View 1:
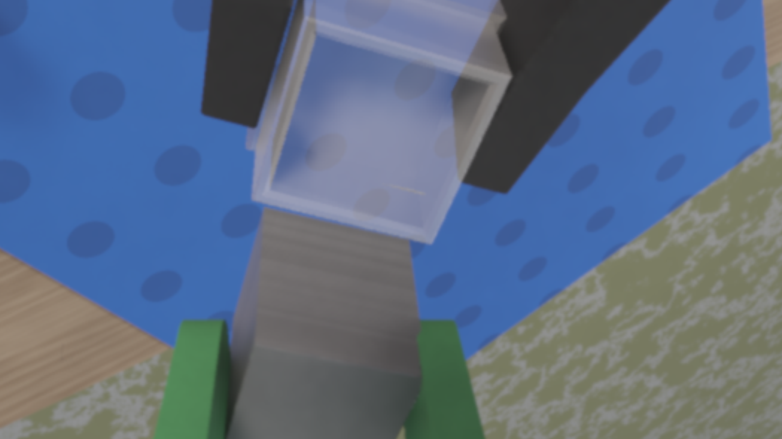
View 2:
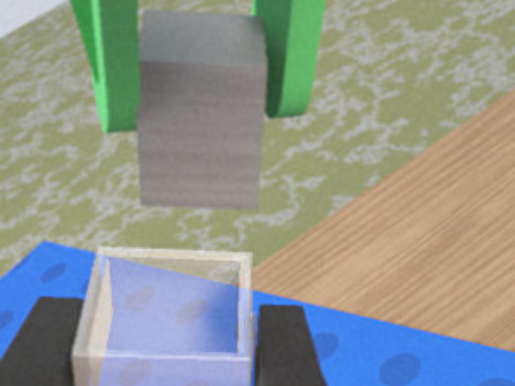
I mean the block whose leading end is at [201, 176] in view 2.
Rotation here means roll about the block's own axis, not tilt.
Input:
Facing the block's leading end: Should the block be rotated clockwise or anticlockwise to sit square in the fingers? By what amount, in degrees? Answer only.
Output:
15.1° clockwise
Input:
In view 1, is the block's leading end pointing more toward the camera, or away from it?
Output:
away
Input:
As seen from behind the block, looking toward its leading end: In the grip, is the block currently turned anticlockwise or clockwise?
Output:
clockwise
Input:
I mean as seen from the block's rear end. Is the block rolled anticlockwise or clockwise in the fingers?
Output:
clockwise
